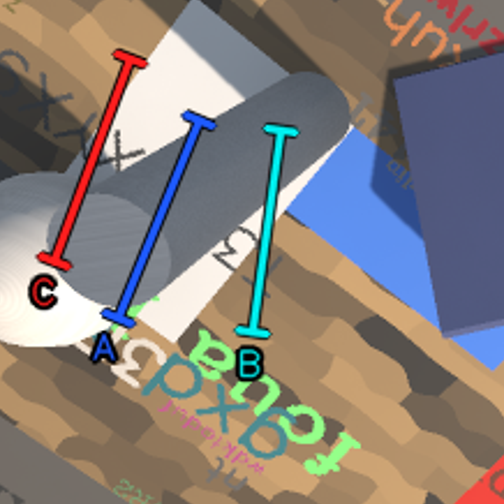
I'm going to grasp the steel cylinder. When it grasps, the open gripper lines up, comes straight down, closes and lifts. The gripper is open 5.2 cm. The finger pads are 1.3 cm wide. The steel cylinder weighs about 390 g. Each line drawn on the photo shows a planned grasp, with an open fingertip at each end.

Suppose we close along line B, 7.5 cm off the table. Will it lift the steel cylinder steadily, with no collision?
No
